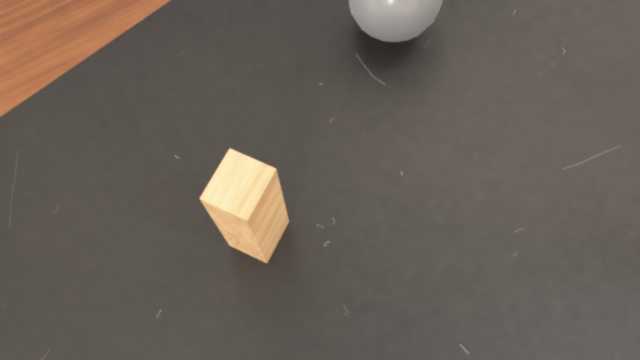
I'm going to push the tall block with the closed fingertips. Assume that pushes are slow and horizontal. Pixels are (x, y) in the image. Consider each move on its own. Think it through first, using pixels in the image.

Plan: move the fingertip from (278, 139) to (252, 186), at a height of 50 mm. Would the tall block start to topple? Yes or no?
Center of mass: (250, 211)
The push is 50 mm up, and the edge of the base is 12 mm past the center of mass.
Tipping takes table friction over about 0.2, and most tables have more.
Answer: Yes

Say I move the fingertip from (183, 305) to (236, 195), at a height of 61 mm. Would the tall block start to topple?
Center of mass: (250, 211)
The push is 61 mm up, and the edge of the base is 12 mm past the center of mass.
Tipping takes table friction over about 0.2, and most tables have more.
Answer: Yes
